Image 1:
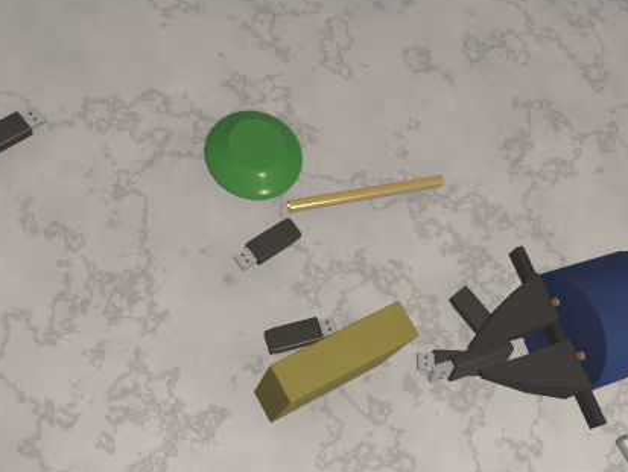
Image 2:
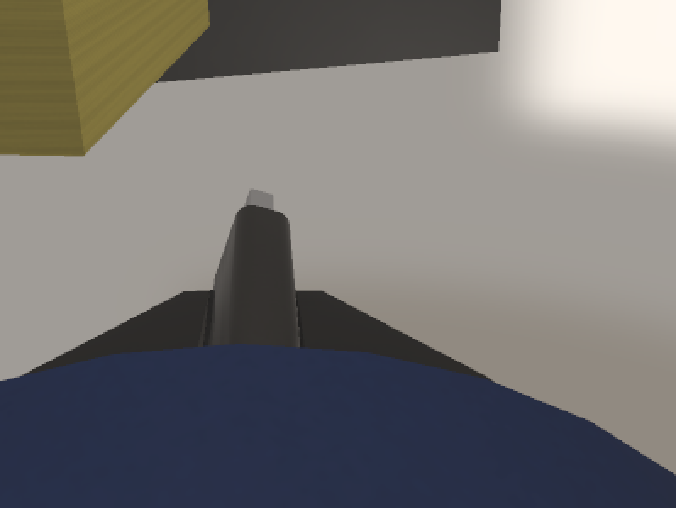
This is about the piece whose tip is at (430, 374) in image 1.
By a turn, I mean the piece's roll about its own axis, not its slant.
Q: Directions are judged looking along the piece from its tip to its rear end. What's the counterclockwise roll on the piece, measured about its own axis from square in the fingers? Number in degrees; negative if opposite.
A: 18
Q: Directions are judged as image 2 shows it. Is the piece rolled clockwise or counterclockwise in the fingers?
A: clockwise
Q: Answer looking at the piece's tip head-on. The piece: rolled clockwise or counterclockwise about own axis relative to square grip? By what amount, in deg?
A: 18° counterclockwise
